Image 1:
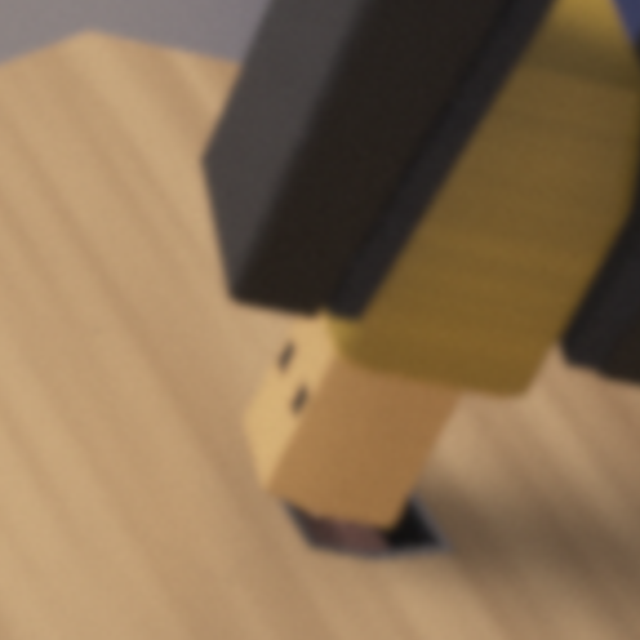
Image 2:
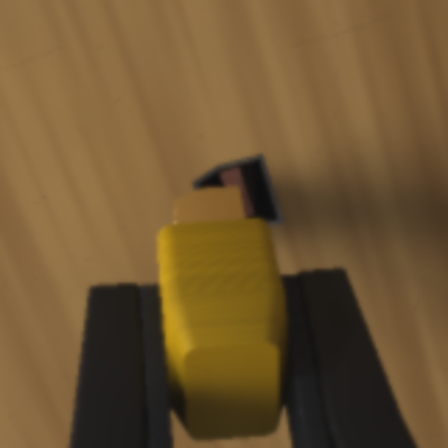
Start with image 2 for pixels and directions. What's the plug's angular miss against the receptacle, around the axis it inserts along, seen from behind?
15 degrees clockwise

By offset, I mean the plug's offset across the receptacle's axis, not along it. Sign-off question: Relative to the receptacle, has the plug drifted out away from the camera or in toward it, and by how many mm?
Out away from the camera, 1.2 mm

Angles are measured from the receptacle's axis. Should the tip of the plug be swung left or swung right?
It should be swung right.

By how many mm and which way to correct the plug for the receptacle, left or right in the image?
3.3 mm right

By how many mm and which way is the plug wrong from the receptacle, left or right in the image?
3.3 mm left

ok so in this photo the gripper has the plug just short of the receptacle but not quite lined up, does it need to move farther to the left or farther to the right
farther to the right
